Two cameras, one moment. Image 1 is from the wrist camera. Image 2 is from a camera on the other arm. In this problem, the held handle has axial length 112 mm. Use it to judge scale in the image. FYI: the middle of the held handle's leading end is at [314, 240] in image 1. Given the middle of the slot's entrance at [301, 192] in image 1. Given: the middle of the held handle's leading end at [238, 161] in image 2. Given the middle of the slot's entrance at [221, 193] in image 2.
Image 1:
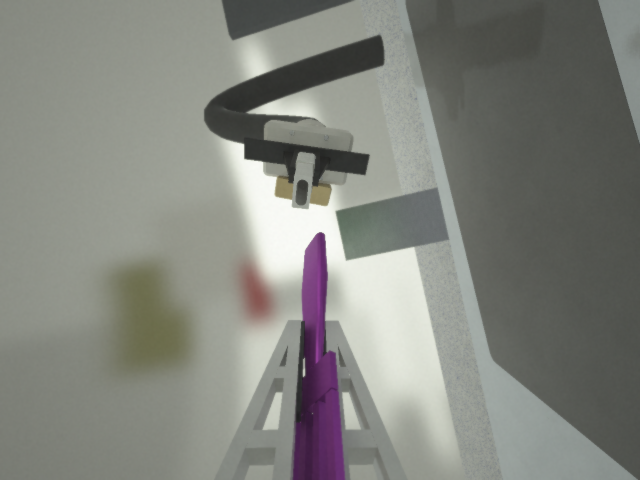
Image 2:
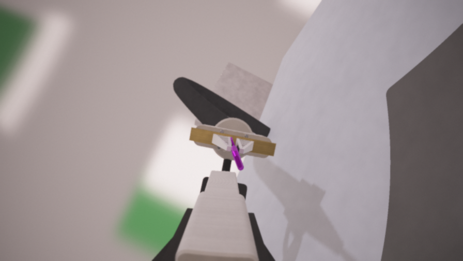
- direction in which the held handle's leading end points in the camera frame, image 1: [-0.01, -0.48, 0.88]
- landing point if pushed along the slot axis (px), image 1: [315, 204]

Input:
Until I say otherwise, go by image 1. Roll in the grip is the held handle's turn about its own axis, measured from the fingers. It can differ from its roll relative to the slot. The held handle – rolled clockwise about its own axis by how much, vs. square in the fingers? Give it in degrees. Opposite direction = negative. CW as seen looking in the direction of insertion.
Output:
+32
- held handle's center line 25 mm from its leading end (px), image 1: [314, 268]
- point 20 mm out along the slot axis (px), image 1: [300, 203]

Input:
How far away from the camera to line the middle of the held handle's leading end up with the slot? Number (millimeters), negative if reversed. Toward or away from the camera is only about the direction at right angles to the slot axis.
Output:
-7.4

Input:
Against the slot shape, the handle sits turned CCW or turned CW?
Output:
CW

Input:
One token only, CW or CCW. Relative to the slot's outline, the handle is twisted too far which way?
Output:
CW
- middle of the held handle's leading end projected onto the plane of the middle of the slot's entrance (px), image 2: [243, 181]

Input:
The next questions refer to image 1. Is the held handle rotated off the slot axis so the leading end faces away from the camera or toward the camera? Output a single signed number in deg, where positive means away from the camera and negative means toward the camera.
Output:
0
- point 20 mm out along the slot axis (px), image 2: [222, 182]
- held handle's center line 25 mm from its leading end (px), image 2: [236, 156]
